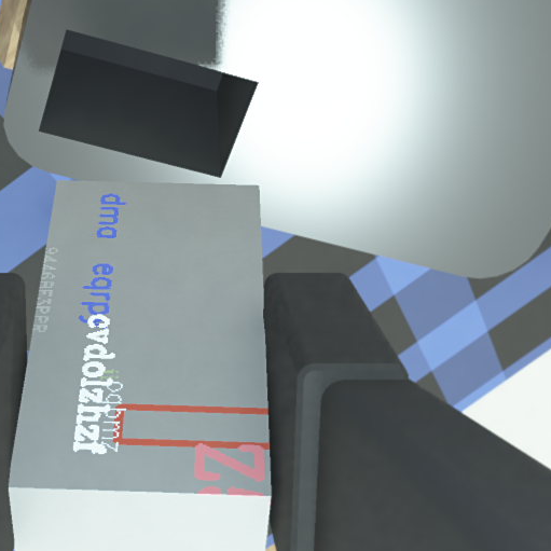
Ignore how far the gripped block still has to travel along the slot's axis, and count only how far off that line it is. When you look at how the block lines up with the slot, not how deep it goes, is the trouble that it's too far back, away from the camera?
Yes
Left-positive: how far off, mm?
-1.9 mm
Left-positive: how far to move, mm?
1.9 mm
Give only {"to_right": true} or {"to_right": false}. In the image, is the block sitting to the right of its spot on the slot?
{"to_right": true}
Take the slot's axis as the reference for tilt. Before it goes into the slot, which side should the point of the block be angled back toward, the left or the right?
It should be angled back toward the left.
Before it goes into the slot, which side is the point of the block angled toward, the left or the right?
It's angled toward the right.
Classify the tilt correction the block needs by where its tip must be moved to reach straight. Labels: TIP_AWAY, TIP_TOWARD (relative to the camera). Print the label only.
TIP_AWAY
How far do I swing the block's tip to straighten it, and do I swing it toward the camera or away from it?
2°, away from the camera
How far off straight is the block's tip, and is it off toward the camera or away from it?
2°, toward the camera
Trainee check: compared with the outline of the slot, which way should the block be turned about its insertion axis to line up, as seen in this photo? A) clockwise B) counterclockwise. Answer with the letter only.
A
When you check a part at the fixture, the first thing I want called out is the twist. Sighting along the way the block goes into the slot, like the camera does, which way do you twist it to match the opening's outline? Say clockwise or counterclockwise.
clockwise
